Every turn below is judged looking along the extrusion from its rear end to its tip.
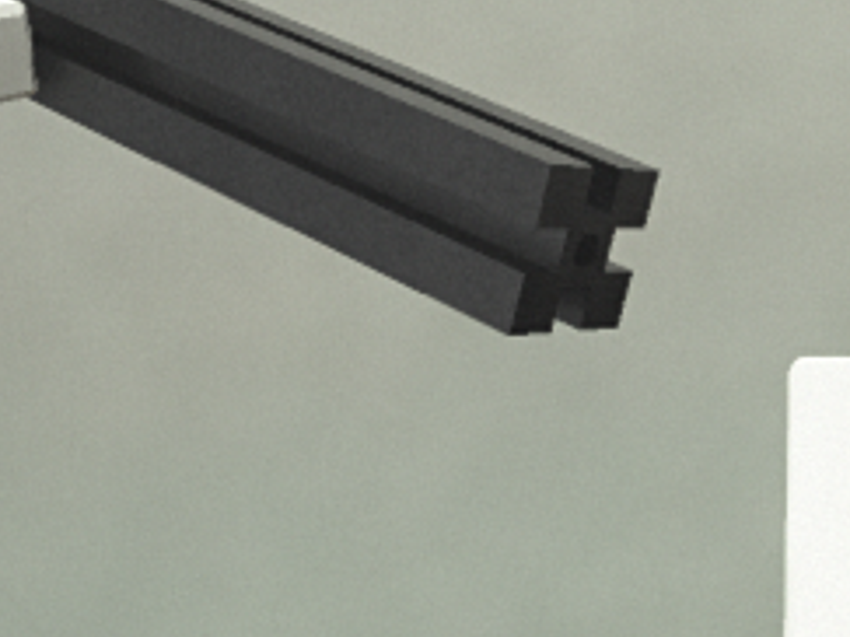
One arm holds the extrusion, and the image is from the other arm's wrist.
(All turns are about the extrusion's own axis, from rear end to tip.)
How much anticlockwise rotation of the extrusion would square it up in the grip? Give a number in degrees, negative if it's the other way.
-16

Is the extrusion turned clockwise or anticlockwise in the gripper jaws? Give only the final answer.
anticlockwise
